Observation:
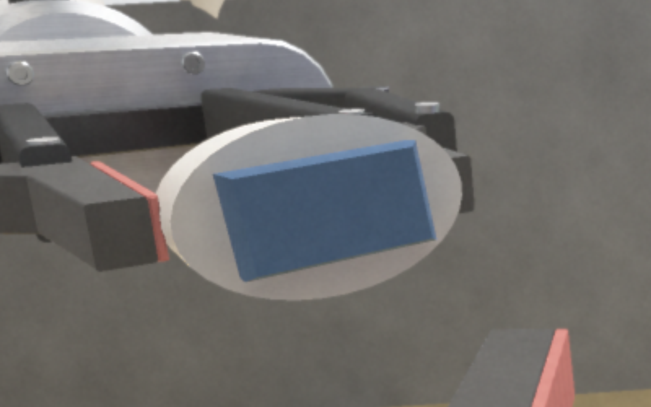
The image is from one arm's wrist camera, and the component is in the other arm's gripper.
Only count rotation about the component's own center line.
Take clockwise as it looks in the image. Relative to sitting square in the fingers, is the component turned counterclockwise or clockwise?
counterclockwise
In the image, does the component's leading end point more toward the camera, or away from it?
toward
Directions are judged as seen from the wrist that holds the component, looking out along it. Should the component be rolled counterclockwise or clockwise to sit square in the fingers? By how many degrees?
4° counterclockwise
